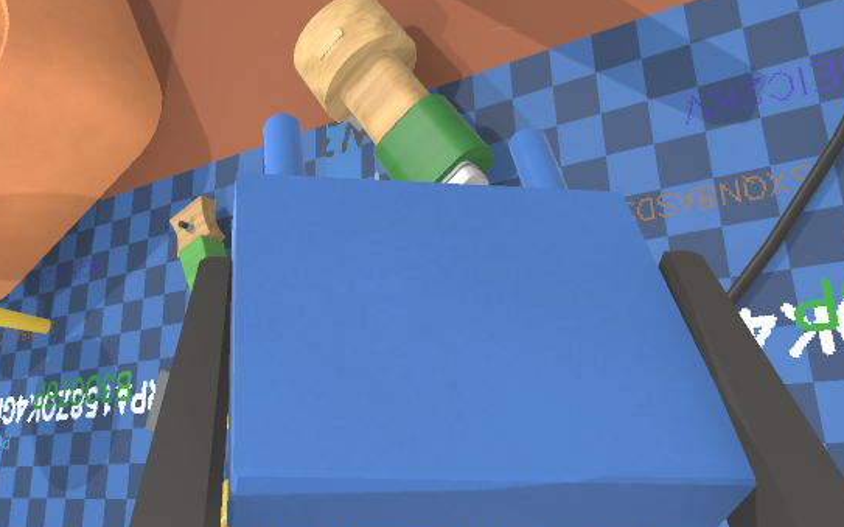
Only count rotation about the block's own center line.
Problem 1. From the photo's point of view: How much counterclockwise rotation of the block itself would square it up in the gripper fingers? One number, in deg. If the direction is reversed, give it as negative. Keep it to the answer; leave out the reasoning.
8
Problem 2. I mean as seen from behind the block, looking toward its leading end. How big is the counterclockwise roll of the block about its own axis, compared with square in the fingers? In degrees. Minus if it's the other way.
-8
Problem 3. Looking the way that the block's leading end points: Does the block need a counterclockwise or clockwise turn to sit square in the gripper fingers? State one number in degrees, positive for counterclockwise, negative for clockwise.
8
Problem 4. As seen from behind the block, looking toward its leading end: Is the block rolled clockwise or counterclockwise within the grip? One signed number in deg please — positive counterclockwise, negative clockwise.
-8
